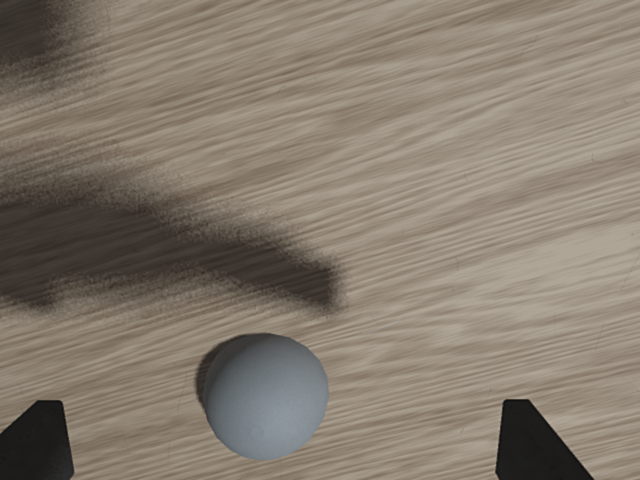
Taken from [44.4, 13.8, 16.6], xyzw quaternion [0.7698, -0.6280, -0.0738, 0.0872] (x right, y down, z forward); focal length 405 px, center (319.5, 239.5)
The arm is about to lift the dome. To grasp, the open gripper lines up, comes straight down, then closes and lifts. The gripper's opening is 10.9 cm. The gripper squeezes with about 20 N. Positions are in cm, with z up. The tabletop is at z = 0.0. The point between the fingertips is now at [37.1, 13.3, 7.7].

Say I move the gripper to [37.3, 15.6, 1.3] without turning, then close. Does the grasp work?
No
